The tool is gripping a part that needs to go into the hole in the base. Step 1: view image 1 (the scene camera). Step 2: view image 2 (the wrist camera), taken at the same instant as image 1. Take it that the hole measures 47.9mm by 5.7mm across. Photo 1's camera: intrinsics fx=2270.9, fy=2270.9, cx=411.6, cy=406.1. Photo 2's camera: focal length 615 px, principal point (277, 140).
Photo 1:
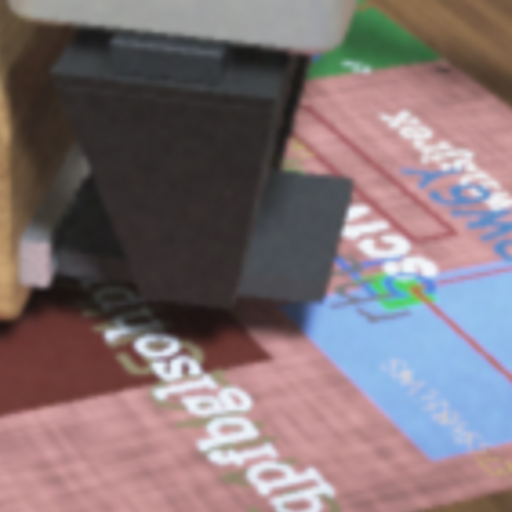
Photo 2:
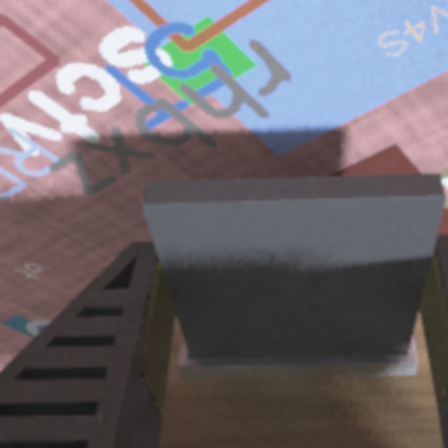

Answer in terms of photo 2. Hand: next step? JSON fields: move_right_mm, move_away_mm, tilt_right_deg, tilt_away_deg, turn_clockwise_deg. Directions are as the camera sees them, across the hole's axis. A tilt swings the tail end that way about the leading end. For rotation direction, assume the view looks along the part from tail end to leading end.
{"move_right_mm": -0.3, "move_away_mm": 0.0, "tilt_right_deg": 0, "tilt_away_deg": 0, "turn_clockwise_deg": 0}
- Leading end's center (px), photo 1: (85, 209)
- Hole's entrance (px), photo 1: (79, 208)
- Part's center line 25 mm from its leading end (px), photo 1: (207, 223)
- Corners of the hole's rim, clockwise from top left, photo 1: (104, 146), (104, 171), (51, 274), (50, 248)
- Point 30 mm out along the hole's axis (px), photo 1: (225, 224)
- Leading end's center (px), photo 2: (298, 342)
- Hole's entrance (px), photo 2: (296, 345)
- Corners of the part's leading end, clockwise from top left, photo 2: (191, 334), (405, 329), (409, 351), (189, 355)
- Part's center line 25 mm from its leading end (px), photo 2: (296, 280)
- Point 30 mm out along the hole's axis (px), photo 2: (294, 270)
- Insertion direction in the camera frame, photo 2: [0.03, 0.70, 0.72]
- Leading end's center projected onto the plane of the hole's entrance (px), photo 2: (298, 345)
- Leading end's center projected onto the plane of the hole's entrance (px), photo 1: (78, 208)
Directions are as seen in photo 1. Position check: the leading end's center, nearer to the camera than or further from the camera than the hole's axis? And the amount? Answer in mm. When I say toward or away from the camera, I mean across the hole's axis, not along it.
0 mm
